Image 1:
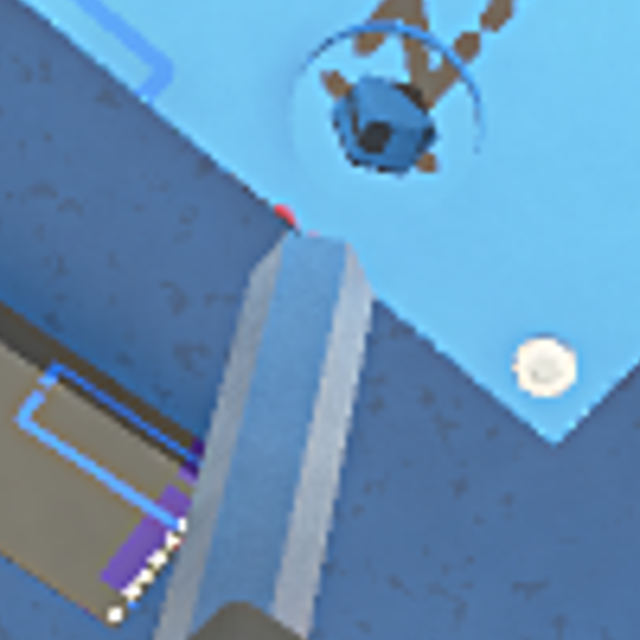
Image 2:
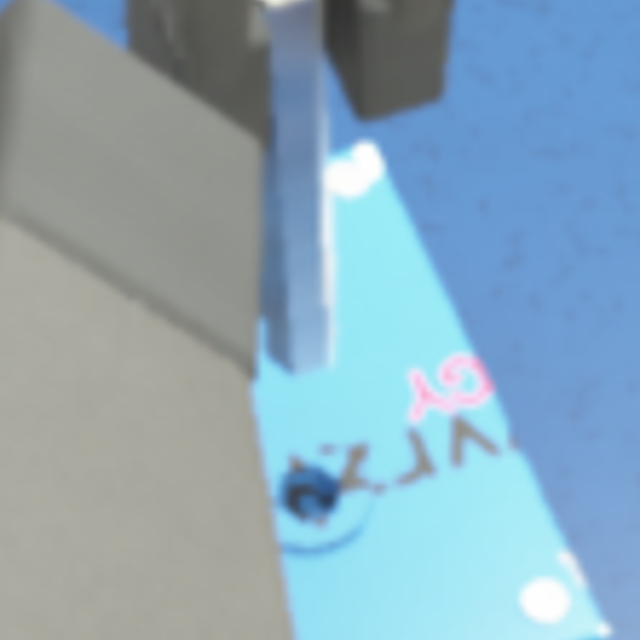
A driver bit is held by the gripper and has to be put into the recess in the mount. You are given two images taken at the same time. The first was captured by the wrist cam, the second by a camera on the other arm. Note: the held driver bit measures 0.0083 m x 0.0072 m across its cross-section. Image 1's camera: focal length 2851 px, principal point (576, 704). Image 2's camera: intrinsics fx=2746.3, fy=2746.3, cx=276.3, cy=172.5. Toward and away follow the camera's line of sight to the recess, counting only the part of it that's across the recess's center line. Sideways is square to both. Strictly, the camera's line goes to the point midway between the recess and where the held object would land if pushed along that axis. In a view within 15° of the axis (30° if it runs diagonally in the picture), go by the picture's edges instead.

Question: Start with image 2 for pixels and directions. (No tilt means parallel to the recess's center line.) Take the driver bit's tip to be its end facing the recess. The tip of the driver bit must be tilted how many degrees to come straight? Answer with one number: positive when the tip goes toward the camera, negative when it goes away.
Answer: +7°
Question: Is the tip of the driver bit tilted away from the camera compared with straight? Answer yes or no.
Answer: yes
